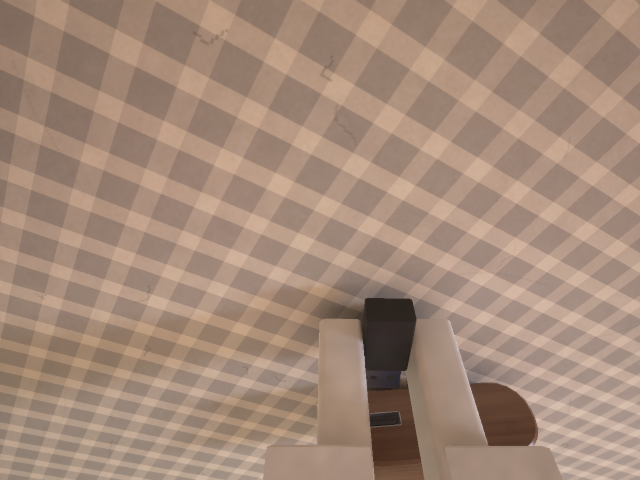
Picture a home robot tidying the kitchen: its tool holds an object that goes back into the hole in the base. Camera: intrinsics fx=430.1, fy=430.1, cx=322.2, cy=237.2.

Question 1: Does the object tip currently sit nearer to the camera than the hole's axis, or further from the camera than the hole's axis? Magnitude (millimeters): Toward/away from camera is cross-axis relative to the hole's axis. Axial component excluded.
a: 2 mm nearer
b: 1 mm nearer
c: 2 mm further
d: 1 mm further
c

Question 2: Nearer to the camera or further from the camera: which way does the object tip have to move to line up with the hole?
nearer

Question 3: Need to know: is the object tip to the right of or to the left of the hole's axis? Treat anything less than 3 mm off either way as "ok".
ok

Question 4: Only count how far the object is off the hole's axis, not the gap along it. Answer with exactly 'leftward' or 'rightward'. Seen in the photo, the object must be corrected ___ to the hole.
rightward

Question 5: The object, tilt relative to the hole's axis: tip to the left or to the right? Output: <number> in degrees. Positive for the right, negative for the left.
-4

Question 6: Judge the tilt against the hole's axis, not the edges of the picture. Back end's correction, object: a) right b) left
b

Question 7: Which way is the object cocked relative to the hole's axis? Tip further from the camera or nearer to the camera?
nearer

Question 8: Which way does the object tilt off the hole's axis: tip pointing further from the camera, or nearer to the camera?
nearer

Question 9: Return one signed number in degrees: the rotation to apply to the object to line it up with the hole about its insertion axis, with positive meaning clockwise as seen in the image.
-3

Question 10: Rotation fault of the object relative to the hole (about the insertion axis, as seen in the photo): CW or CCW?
CW

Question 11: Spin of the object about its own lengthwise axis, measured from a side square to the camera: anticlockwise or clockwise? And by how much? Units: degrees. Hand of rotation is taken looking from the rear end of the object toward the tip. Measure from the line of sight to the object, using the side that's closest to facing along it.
anticlockwise, 12°

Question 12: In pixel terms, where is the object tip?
(379, 382)

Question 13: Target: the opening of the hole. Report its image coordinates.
(382, 419)

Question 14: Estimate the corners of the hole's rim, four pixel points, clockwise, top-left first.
(365, 414), (398, 411), (401, 424), (366, 426)

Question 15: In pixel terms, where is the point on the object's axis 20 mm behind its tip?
(385, 342)

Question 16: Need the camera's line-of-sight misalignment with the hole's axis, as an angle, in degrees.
28°

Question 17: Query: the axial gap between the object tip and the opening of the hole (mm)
20 mm

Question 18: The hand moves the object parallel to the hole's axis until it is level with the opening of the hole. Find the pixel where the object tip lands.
(378, 413)
